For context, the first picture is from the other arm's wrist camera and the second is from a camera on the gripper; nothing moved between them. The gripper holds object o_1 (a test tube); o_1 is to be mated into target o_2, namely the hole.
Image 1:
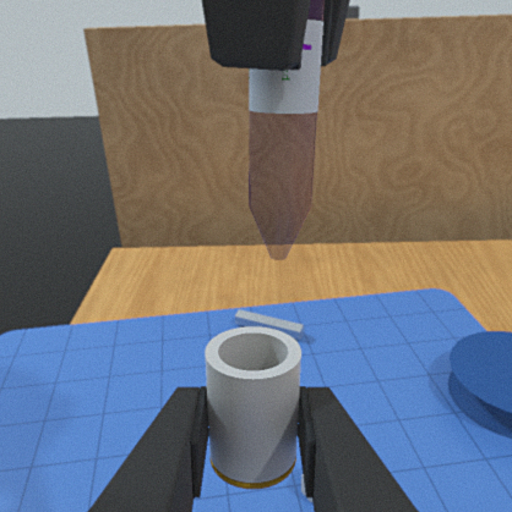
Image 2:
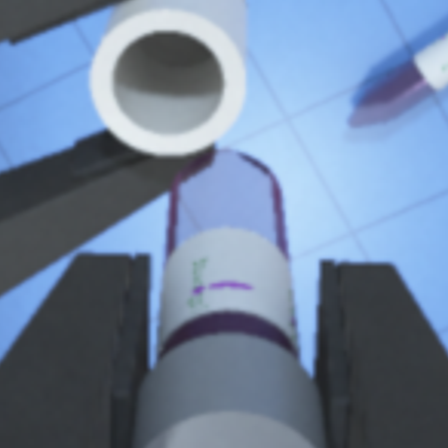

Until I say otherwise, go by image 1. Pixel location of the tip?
(278, 257)
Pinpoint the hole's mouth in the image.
(253, 350)
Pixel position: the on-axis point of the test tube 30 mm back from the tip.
(284, 78)
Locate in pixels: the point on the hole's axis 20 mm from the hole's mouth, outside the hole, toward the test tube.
(253, 249)
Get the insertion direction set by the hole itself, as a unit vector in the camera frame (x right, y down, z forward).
[0.00, 0.90, 0.43]
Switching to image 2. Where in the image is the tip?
(225, 159)
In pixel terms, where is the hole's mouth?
(168, 83)
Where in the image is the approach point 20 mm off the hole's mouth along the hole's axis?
(154, 155)
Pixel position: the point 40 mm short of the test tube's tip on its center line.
(228, 391)
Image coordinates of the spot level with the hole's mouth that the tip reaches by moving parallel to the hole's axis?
(229, 101)
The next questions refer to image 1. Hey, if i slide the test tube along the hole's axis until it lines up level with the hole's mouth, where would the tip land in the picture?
(276, 334)
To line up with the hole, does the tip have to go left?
Yes
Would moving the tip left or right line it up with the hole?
Left
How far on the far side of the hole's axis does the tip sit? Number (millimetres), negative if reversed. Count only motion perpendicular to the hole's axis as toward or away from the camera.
+5.8
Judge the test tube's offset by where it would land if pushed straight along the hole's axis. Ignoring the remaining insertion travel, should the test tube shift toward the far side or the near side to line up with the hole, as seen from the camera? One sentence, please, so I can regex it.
It should shift toward the near side.
